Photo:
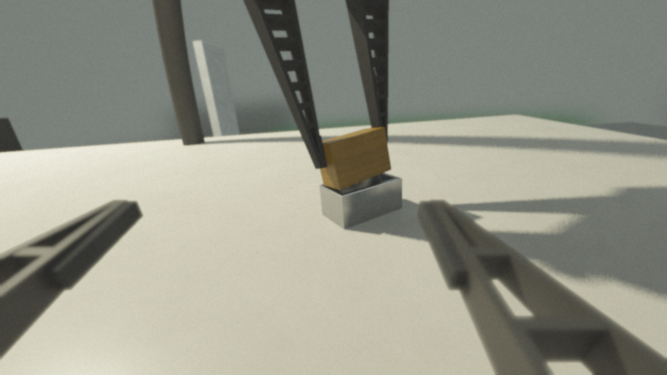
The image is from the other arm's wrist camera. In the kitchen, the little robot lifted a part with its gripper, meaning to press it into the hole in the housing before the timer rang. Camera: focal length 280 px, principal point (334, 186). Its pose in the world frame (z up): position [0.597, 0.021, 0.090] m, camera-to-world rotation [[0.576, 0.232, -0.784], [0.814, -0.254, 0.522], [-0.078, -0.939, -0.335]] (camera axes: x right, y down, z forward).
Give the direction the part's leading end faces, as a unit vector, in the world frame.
[0.13, 0.08, -0.99]
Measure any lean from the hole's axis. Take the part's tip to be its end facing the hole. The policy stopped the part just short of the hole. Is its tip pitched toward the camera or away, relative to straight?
Its tip is pitched toward the camera.
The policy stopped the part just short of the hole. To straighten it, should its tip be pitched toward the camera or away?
Its tip should be pitched away from the camera.
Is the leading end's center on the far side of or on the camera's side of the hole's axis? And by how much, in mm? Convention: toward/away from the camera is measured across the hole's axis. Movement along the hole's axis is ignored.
Can't tell exactly from this view: somewhere between 6.0 mm to the camera's side and 4.0 mm to the far side. A closer look or another angle would help.
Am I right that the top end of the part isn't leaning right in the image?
Yes
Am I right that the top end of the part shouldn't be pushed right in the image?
No
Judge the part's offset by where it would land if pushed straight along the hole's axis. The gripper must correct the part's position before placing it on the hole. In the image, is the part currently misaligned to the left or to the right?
To the left
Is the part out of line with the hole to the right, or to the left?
left
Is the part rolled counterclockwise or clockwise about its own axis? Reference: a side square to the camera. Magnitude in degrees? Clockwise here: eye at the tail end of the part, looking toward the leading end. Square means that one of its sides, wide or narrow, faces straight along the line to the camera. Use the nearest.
counterclockwise, 33°
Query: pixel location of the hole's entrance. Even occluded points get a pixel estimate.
(360, 181)
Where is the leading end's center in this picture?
(357, 177)
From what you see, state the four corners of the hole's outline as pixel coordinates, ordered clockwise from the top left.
(325, 184), (375, 171), (395, 178), (343, 193)
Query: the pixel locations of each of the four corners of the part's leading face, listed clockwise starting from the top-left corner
(324, 185), (372, 167), (390, 170), (340, 190)
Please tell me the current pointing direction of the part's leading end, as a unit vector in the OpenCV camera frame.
[0.22, 0.94, 0.27]
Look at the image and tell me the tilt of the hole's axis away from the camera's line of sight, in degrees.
71°
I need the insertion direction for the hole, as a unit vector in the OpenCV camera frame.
[0.08, 0.94, 0.34]
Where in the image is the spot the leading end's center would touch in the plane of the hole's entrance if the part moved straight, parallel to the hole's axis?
(358, 182)
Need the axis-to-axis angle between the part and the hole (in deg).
9°
